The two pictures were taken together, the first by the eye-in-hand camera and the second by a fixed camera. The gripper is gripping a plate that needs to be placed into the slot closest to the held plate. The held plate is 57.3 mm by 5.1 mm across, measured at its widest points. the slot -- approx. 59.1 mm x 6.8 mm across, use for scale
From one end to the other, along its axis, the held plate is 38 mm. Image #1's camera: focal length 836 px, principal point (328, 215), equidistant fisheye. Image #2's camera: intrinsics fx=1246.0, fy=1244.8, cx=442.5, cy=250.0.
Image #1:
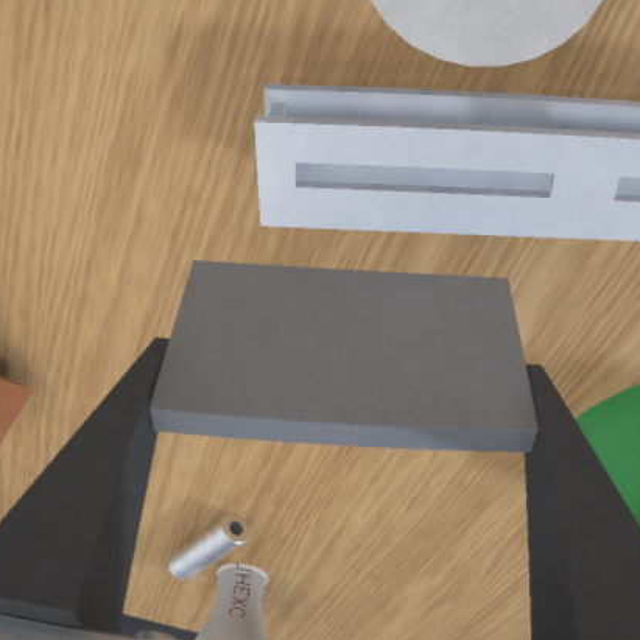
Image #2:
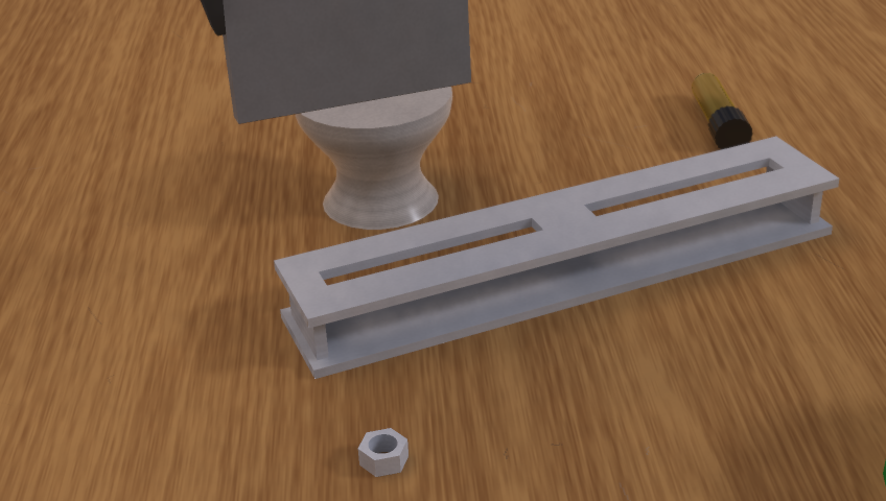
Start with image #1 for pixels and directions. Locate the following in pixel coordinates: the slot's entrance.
(425, 180)
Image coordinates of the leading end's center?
(350, 280)
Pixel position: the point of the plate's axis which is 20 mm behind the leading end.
(347, 354)
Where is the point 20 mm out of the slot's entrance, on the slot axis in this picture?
(427, 235)
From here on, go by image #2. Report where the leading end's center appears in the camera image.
(355, 99)
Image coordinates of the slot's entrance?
(433, 250)
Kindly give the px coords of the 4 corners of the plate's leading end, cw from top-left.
(234, 117), (463, 76), (471, 82), (238, 124)
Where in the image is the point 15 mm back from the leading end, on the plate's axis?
(349, 38)
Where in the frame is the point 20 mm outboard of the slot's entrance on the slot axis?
(429, 181)
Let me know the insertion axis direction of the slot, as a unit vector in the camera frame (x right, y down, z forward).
[0.04, 0.85, 0.53]
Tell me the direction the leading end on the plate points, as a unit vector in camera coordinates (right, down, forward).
[0.05, 0.89, 0.46]
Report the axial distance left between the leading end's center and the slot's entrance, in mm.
42.6
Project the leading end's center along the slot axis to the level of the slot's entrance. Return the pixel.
(368, 252)
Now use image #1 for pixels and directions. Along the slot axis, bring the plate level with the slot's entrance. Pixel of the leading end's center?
(358, 152)
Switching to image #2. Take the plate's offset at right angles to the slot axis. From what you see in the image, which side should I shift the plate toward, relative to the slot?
The right
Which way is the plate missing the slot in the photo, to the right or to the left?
It's missing it to the left.
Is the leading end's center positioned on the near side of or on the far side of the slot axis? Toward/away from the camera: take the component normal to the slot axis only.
far side
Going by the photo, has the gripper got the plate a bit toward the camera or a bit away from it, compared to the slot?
A bit away from the camera, 1.4 mm.
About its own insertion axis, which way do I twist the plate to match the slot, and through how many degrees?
Counterclockwise, through 2 degrees.
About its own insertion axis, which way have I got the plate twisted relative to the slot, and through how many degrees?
Clockwise, through 2 degrees.
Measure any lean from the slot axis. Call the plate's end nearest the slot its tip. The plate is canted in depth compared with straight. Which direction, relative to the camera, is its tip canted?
Toward the camera
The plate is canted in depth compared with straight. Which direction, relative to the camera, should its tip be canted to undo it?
Away from the camera
